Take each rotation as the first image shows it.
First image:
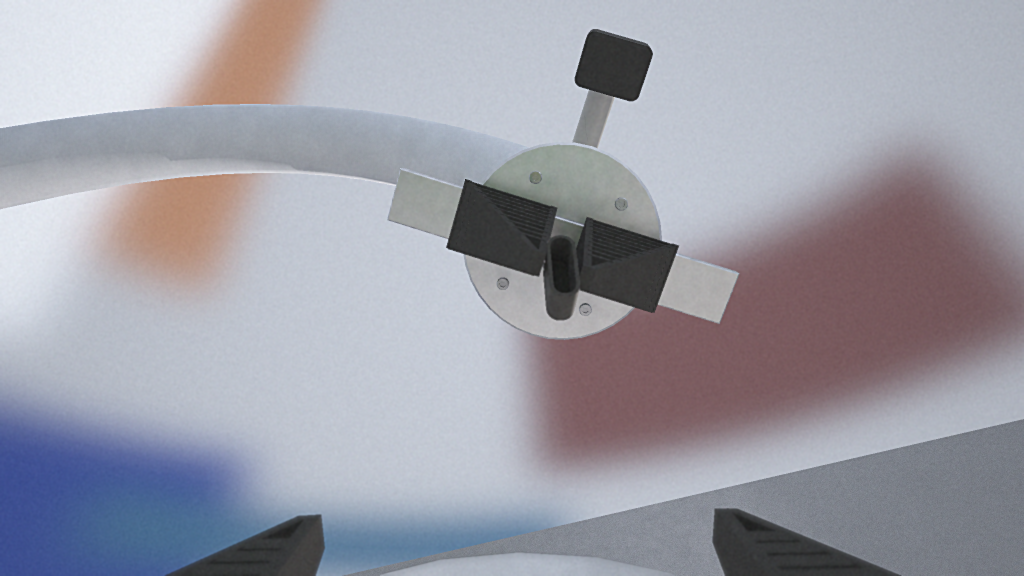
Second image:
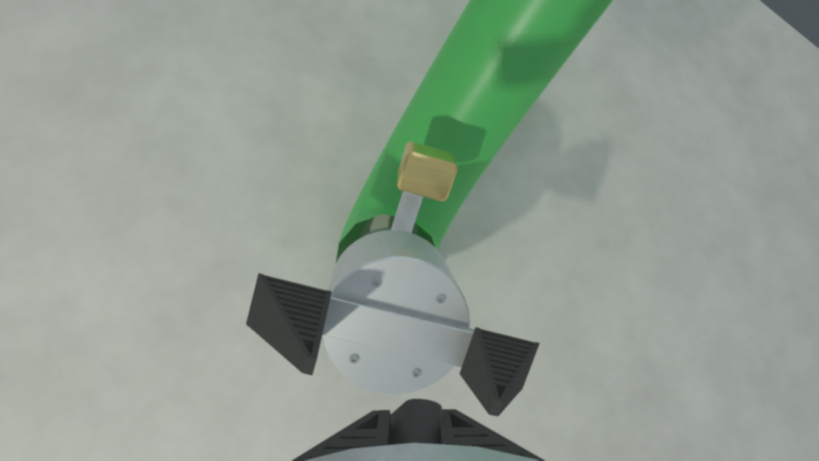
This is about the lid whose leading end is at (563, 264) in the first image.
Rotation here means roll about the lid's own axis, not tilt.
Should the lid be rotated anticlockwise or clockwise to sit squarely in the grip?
clockwise
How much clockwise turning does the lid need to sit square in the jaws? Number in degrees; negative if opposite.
19
